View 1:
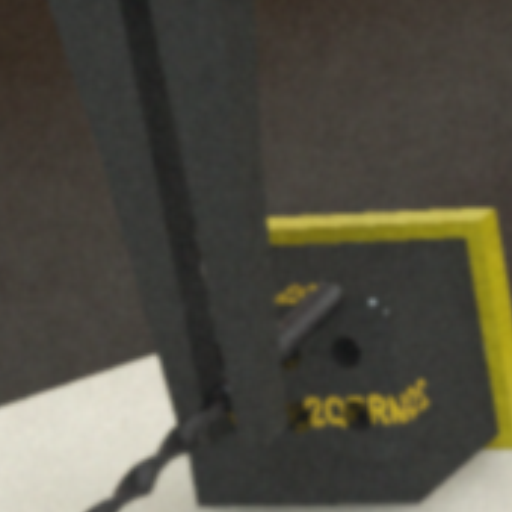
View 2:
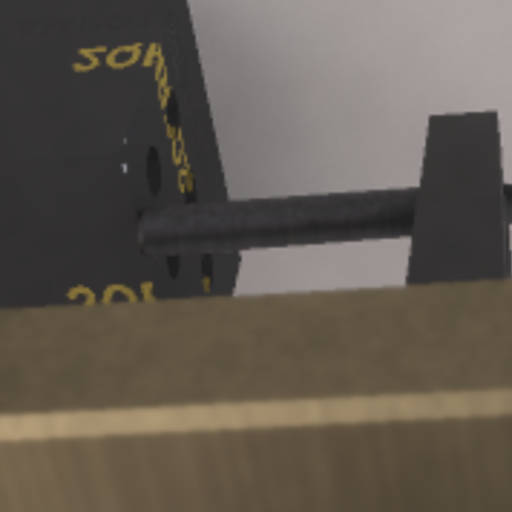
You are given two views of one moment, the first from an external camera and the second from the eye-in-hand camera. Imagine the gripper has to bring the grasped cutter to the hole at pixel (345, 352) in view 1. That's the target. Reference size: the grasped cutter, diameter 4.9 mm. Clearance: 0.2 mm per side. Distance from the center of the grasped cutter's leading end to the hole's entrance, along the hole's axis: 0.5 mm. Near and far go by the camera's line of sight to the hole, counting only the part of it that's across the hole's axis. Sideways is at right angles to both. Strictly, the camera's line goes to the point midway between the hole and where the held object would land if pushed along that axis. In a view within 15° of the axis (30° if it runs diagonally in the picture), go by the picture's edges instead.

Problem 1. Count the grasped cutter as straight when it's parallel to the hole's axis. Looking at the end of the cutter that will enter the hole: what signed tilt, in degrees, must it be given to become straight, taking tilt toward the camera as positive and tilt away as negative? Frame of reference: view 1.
-11.4°

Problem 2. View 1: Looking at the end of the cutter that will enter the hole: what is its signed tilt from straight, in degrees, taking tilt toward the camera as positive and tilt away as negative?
11.4°

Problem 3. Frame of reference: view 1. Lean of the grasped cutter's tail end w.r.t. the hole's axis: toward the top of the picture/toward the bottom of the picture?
down

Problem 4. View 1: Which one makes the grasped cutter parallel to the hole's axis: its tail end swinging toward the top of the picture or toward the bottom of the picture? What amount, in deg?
up, 5.3 degrees
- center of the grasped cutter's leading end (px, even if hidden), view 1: (332, 294)
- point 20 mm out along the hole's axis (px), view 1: (290, 395)
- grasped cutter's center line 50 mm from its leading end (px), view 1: (165, 457)
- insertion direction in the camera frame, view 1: [0.39, -0.28, 0.88]
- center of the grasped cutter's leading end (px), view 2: (139, 232)
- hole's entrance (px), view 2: (154, 171)
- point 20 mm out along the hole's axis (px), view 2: (347, 158)
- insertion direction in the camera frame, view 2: [-0.99, 0.08, 0.10]
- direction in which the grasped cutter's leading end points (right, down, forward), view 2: [-0.99, 0.06, -0.12]
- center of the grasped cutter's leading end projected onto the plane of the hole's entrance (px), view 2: (134, 232)
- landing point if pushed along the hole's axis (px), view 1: (333, 292)

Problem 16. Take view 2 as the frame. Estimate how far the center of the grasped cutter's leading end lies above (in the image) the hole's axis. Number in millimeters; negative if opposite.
-5.9
